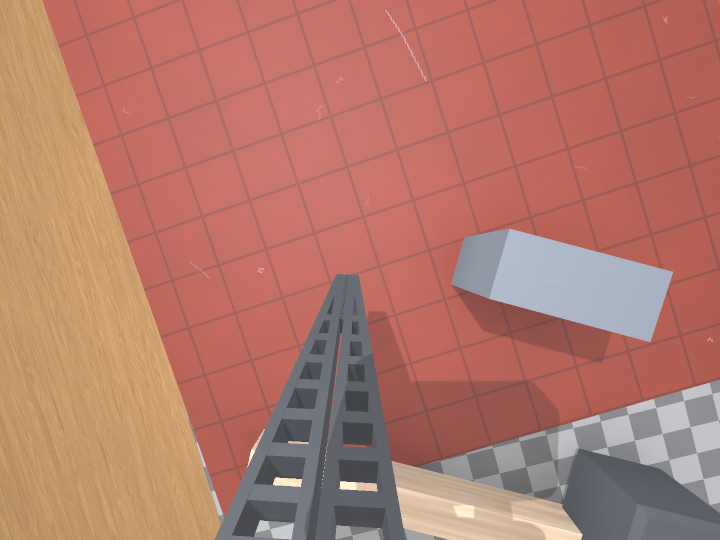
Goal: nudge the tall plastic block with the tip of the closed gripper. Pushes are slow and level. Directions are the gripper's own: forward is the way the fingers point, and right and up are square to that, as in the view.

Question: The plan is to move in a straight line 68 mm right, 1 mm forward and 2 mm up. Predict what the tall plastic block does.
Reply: It slides along with almost no turn.

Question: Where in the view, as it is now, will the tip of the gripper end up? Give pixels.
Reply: [508, 282]

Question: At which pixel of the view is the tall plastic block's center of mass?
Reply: [539, 279]

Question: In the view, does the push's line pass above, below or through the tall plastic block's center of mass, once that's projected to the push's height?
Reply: Through it

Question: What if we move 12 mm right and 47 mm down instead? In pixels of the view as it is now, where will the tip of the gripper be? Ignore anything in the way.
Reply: [372, 352]

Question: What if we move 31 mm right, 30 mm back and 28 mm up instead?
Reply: [443, 275]
